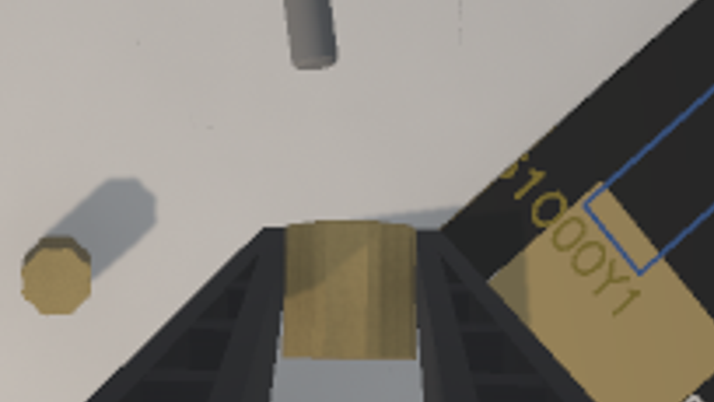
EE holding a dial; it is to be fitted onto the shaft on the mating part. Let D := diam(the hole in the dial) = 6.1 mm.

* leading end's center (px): x=351, y=227
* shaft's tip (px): x=315, y=66
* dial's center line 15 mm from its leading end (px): x=349, y=353
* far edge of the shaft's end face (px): x=316, y=69
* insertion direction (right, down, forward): [-0.13, -0.99, 0.07]
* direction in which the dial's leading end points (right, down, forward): [0.01, -0.99, 0.12]
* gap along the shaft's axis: 20.6 mm
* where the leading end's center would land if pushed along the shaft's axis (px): x=328, y=59

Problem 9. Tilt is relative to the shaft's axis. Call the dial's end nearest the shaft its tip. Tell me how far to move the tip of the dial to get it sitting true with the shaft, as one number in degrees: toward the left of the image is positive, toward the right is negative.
8°

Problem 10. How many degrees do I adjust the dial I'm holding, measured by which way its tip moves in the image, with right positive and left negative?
-8°

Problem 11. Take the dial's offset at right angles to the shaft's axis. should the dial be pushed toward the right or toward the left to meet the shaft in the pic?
toward the left

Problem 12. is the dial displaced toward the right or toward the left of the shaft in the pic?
toward the right

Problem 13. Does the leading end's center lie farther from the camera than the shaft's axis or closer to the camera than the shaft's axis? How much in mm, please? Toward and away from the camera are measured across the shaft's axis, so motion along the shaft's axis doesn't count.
Unclear from this view: probably between 6.0 mm closer and 4.0 mm farther. I'd look again from closer, or from another side.
